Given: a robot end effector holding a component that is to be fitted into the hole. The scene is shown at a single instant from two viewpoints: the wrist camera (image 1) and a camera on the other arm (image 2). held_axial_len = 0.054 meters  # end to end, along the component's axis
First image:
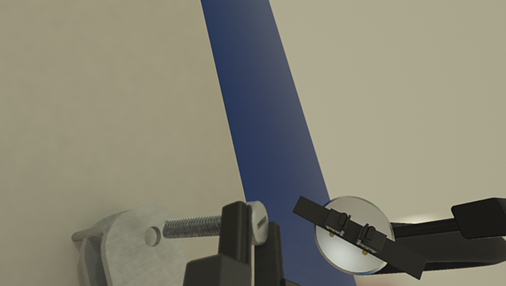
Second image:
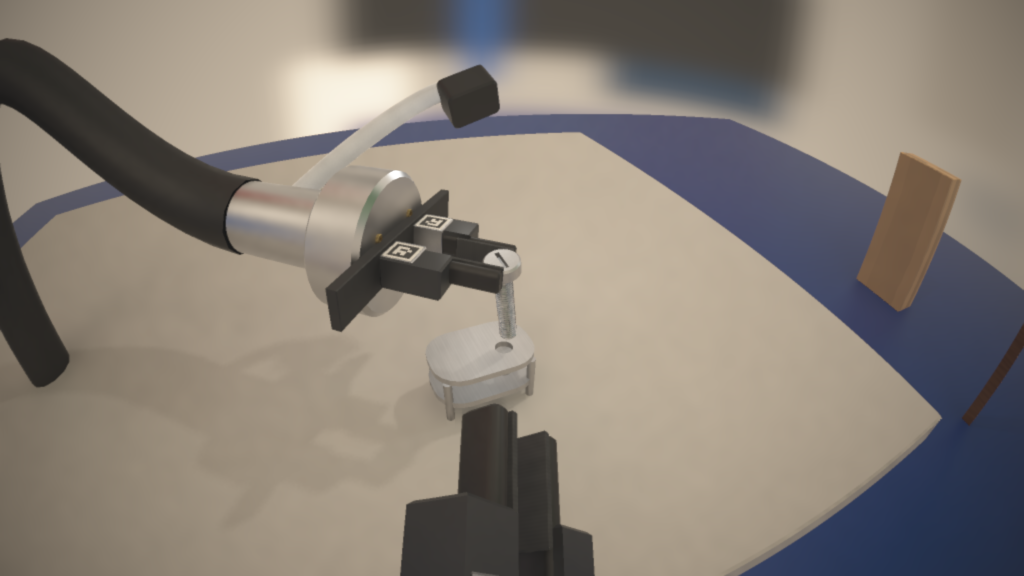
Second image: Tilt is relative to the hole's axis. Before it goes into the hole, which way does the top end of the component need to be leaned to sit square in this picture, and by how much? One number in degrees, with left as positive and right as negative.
-4°

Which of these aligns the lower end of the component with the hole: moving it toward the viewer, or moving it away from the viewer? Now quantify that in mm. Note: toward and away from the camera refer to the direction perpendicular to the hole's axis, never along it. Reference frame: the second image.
away, 0.5 mm

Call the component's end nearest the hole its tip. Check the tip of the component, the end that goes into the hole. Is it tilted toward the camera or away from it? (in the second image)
Away from it
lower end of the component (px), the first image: [167, 228]
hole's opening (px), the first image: [153, 236]
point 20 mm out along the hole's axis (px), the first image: [178, 231]
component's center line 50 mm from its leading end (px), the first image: [254, 222]
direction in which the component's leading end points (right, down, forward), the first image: [-0.92, 0.18, 0.34]
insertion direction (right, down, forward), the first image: [-0.85, 0.31, 0.43]
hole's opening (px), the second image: [503, 347]
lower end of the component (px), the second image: [508, 333]
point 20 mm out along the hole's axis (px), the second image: [504, 320]
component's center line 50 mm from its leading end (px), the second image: [502, 266]
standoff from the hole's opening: 10.9 mm
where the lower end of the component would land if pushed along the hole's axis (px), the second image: [508, 347]
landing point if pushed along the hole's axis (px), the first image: [154, 231]
